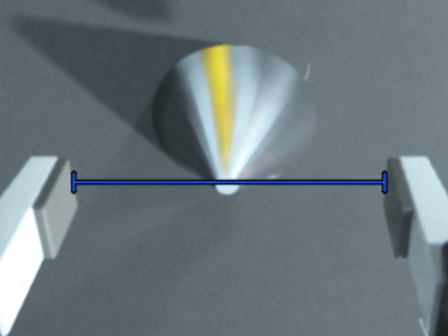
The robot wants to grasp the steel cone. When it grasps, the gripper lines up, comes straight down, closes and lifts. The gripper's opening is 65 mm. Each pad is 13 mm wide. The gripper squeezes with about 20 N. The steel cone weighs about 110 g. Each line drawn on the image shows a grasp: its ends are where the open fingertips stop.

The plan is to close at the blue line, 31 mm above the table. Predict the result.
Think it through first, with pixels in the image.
Open fingertips: (73, 182) and (384, 182)
Way in: clear.
Between the pads: nothing. They close 4 mm short of it.
Answer: The fingers miss it, and close on air.
